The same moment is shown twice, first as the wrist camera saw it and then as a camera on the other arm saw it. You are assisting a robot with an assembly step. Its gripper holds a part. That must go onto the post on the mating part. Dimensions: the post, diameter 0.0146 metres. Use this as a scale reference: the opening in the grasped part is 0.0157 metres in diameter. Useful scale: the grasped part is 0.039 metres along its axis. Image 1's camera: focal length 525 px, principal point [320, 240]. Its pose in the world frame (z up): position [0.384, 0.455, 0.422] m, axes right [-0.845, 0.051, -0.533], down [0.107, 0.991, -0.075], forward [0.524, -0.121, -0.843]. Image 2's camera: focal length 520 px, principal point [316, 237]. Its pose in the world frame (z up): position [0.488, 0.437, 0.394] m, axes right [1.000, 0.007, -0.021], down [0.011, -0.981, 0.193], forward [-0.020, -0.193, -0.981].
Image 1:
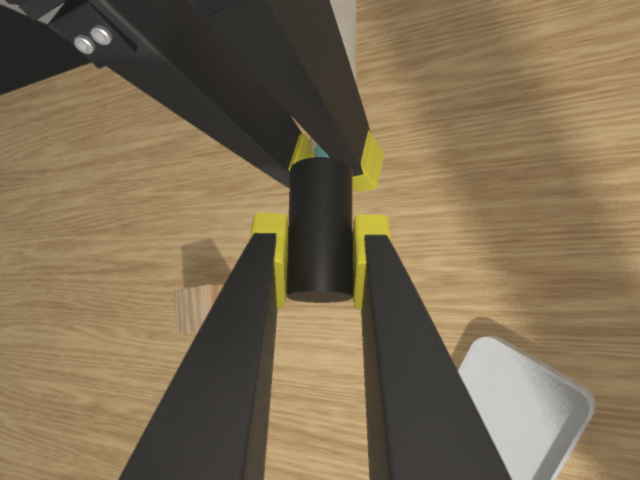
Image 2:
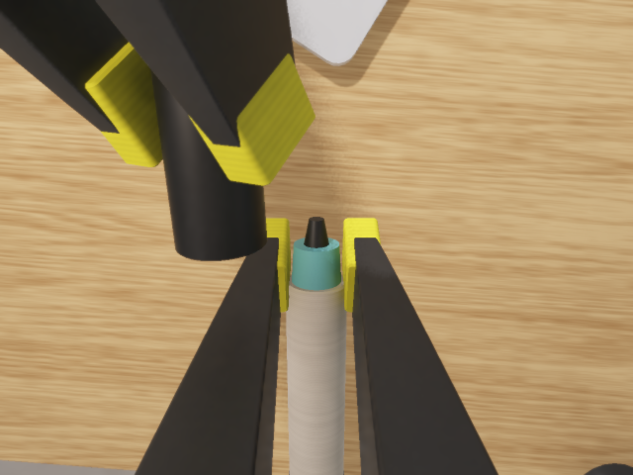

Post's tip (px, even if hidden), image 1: [332, 195]
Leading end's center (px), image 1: [321, 169]
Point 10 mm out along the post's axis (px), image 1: [332, 220]
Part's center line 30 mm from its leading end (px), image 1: [320, 265]
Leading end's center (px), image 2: [222, 243]
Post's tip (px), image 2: [316, 218]
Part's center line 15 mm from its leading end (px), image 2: [214, 174]
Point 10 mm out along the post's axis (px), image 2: [316, 184]
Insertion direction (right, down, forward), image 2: [0.00, 0.95, 0.32]
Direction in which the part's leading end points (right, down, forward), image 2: [0.03, 0.93, 0.36]
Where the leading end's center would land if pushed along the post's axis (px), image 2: [223, 269]
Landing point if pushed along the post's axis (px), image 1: [321, 152]
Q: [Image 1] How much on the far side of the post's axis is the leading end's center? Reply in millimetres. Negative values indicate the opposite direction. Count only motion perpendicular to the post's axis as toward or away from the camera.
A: -42.6
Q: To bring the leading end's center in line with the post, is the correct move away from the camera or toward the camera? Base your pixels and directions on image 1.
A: Away
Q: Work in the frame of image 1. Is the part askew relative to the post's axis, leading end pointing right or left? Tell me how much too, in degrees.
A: Left, 0.3°
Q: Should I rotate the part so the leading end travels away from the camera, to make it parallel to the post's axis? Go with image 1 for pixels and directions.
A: No
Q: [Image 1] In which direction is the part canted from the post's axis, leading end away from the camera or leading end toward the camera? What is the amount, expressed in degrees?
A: Away, 2.8°
